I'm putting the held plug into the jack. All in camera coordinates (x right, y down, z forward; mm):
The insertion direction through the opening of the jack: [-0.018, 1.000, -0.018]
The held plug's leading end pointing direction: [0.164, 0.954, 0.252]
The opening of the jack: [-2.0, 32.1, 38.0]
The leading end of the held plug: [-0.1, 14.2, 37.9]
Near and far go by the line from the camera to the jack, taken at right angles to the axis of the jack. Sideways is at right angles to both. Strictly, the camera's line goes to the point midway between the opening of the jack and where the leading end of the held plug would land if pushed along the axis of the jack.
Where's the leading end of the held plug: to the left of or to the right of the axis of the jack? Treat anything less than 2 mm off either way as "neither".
neither

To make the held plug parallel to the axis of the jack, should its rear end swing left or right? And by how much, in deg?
11° right

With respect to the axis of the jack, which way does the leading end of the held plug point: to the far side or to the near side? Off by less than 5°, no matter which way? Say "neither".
Far side
